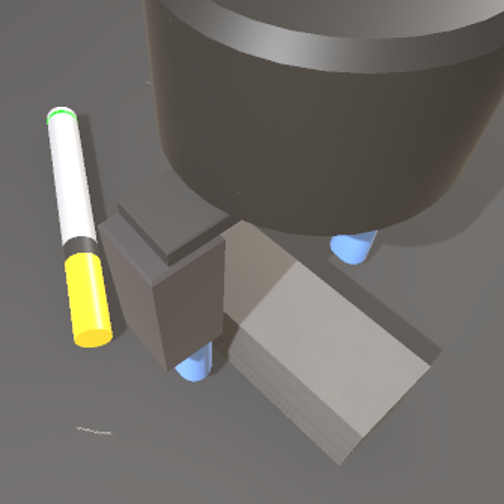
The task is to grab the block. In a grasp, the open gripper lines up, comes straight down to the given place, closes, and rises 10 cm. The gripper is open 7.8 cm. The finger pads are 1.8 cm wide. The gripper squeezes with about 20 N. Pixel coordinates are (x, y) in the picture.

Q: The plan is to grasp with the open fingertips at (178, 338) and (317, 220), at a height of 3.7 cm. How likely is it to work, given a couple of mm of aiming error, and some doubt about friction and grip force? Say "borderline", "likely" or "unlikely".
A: borderline
